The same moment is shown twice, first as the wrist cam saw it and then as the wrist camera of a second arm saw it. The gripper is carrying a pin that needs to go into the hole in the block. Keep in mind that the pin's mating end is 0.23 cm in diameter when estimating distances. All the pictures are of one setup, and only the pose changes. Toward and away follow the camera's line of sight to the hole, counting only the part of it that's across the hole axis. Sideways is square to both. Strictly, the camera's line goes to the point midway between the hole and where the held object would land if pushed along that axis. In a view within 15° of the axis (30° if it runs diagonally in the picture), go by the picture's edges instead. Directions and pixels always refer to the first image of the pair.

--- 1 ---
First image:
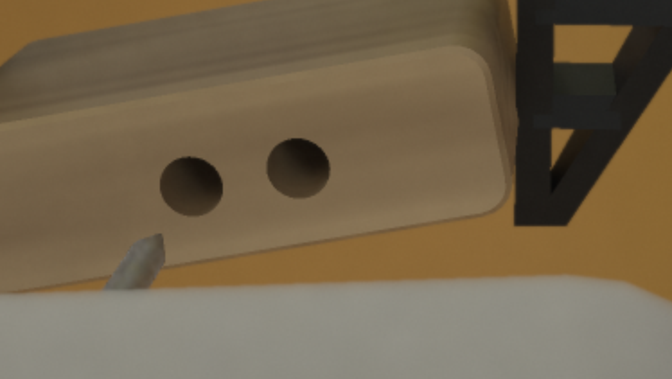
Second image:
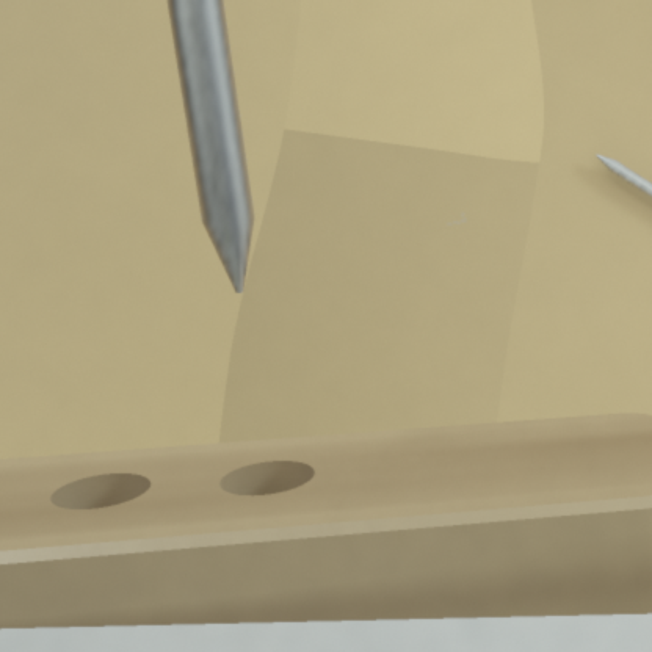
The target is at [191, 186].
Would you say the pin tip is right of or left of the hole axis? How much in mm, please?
0.0 mm

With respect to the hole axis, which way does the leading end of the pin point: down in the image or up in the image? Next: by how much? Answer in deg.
0°
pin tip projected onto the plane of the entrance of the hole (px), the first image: [191, 186]
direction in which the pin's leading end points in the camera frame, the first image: [0.01, -0.28, 0.96]

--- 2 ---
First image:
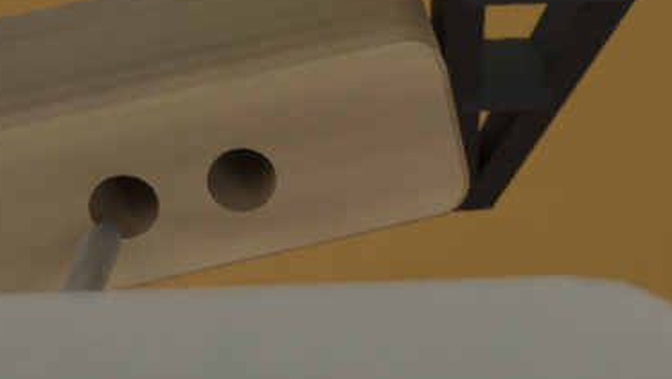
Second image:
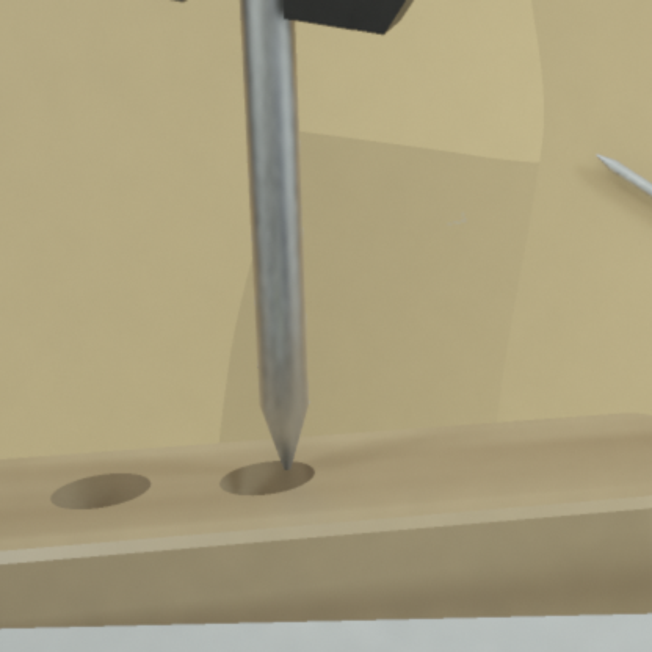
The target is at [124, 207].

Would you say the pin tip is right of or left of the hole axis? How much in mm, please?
left, 0.6 mm
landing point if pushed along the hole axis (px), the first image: [112, 218]
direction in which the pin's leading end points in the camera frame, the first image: [-0.07, -0.33, 0.94]

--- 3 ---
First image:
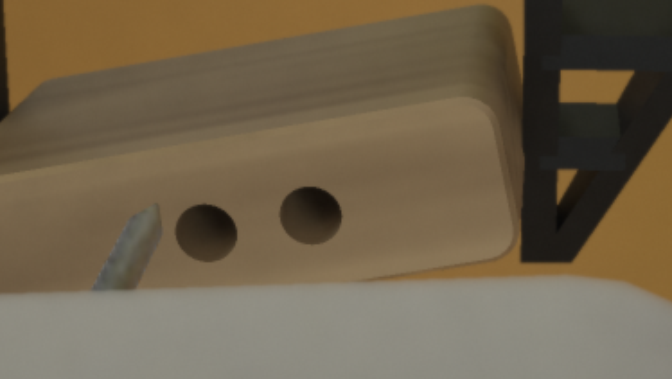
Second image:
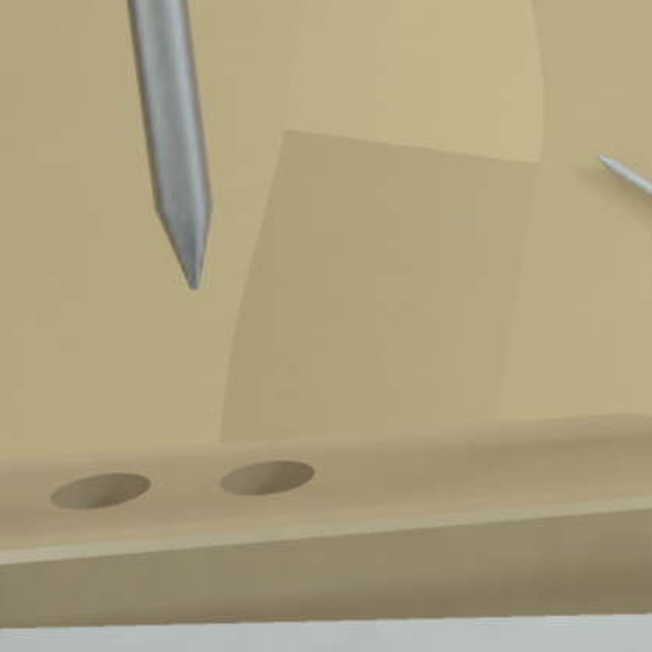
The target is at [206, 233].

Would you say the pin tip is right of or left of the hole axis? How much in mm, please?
left, 3.7 mm

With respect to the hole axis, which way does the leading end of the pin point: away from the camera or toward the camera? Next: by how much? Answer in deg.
toward, 4°
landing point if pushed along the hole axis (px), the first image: [193, 148]
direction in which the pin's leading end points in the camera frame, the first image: [0.01, -0.37, 0.93]

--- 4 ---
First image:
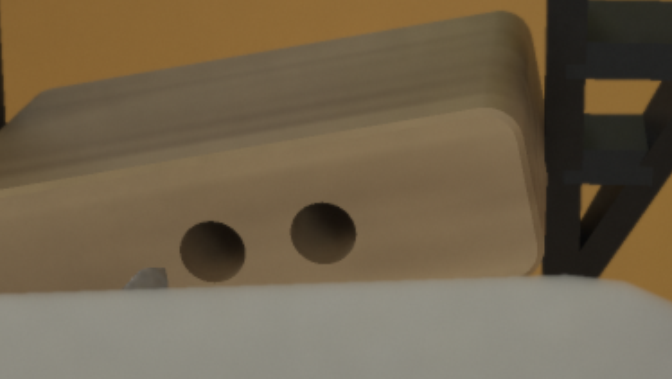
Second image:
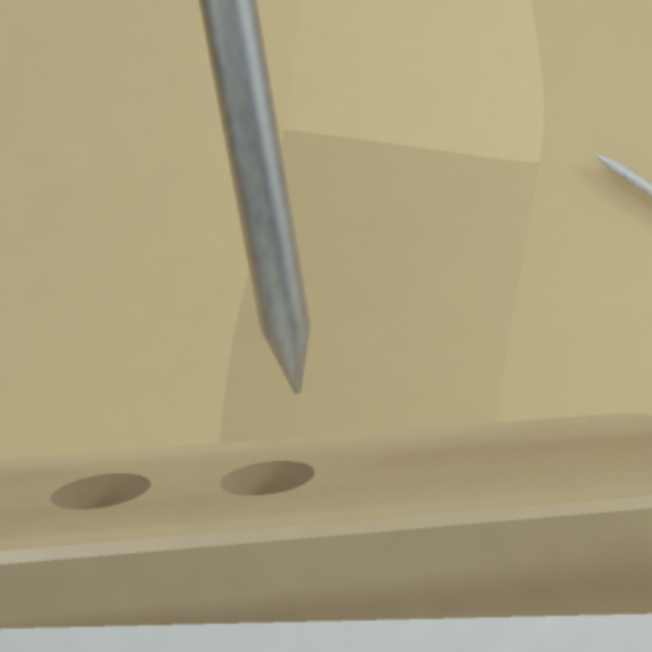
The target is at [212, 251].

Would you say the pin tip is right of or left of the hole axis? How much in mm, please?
left, 2.2 mm

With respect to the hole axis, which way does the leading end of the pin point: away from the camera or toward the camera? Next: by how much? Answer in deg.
away, 5°
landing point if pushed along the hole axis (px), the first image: [179, 243]
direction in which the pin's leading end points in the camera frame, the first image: [0.01, -0.17, 0.98]

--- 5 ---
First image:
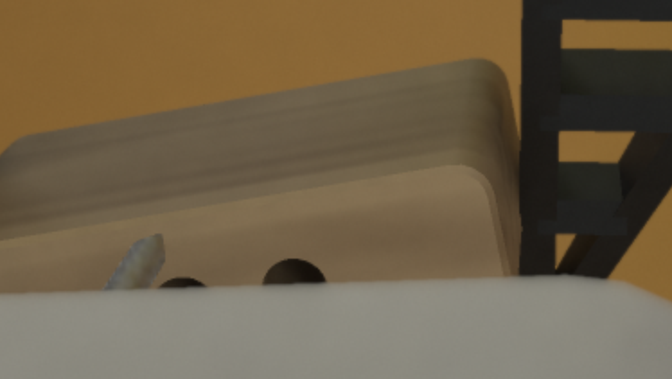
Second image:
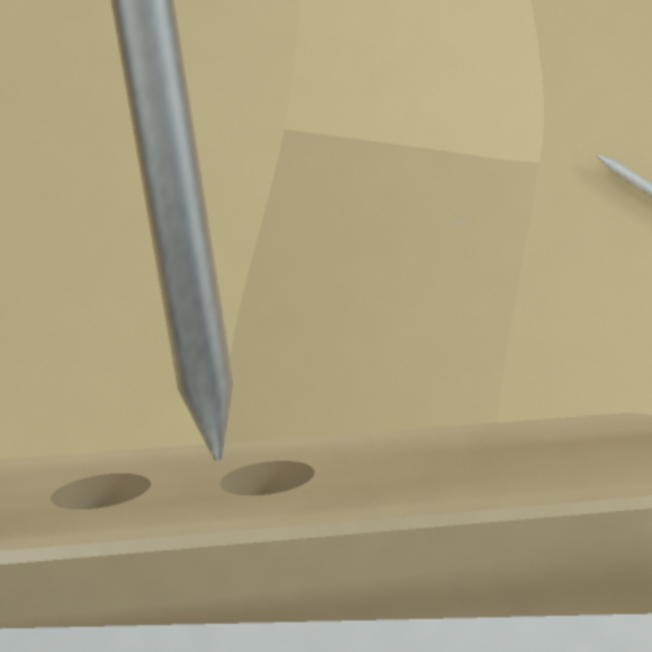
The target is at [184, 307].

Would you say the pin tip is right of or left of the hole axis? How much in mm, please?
left, 3.7 mm

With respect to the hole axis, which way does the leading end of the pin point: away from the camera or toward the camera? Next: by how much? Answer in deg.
0°
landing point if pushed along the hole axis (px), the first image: [172, 215]
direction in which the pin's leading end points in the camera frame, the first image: [0.01, -0.28, 0.96]

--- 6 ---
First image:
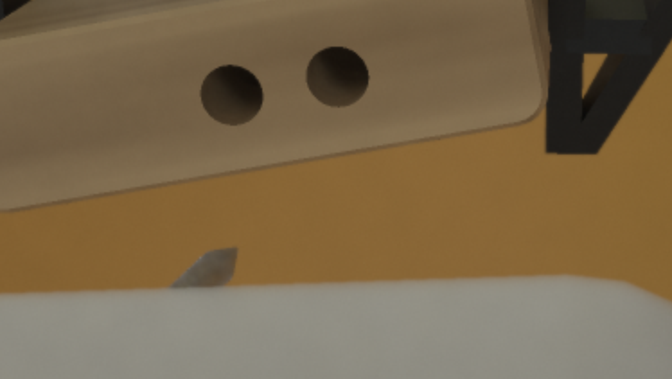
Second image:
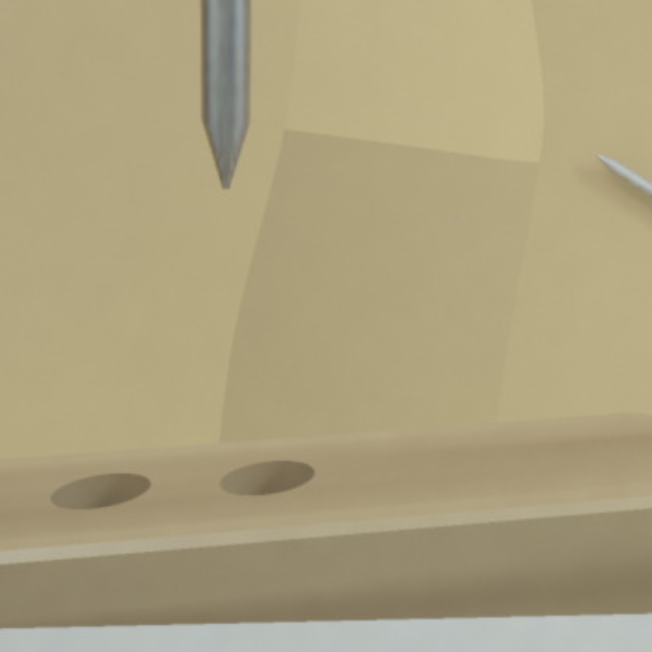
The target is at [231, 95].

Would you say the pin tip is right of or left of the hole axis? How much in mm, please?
right, 2.4 mm

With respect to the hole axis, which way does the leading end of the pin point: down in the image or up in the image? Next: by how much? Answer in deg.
down, 1°
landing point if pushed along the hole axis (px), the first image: [270, 187]
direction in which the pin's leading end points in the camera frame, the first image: [0.17, -0.24, 0.96]
